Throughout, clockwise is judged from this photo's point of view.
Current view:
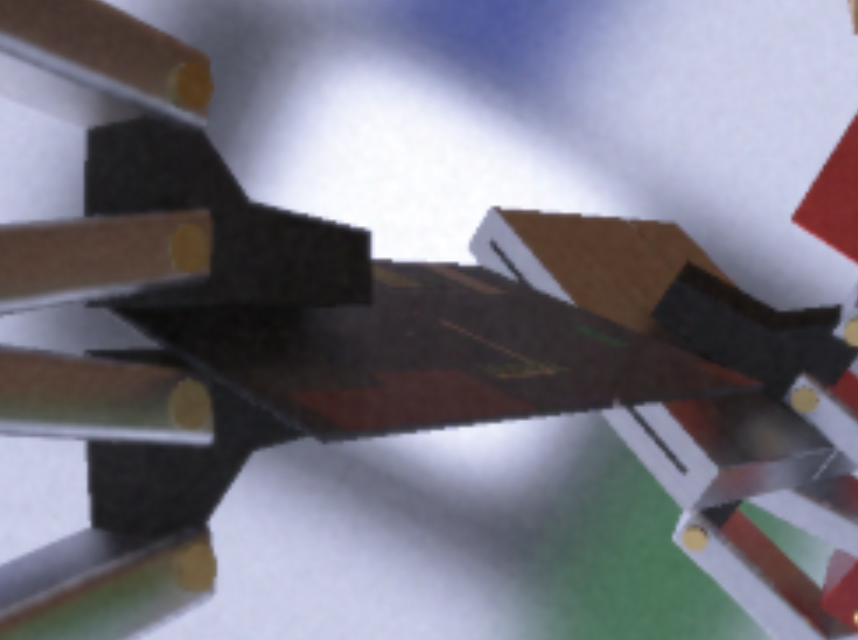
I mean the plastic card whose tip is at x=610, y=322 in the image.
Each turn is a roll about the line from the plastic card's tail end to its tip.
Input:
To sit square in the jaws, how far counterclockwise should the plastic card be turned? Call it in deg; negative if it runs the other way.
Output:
20
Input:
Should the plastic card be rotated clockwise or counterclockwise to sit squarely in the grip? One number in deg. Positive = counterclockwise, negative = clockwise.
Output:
20
